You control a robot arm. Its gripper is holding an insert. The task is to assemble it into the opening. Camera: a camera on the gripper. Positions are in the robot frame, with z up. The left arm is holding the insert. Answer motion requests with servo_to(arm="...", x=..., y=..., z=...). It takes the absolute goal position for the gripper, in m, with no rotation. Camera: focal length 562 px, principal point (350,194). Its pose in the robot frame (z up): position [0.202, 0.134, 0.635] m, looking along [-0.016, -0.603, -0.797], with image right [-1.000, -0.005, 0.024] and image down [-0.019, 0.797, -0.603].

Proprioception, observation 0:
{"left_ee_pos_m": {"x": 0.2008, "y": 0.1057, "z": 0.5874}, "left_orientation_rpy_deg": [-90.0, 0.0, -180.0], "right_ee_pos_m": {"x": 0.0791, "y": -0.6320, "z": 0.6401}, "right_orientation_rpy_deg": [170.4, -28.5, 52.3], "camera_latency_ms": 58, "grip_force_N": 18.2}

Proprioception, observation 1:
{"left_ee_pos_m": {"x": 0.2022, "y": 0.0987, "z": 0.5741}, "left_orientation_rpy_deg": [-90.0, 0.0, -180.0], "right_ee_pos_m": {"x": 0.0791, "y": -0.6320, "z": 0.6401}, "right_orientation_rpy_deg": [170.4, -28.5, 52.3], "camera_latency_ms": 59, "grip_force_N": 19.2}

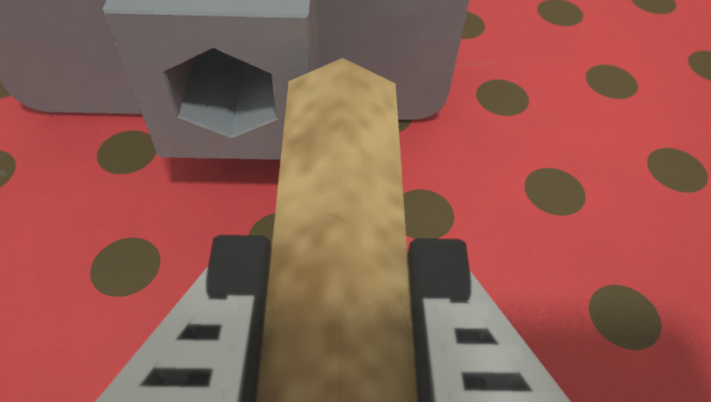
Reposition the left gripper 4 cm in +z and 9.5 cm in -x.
servo_to(arm="left", x=0.1072, y=0.0987, z=0.6141)
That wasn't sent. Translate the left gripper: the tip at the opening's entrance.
servo_to(arm="left", x=0.2219, y=0.0945, z=0.5708)
